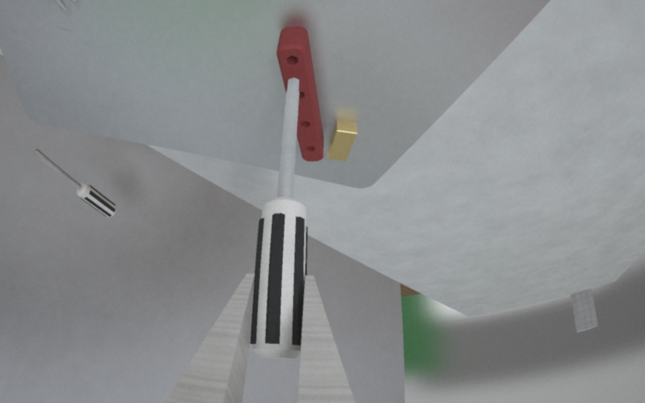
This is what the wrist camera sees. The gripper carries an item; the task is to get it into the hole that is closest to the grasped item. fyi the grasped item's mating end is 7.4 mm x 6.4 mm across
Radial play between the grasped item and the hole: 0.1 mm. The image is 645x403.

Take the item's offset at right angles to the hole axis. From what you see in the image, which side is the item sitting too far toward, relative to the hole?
The right
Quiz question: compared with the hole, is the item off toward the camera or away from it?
Away from it
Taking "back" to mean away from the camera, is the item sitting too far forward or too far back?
too far back
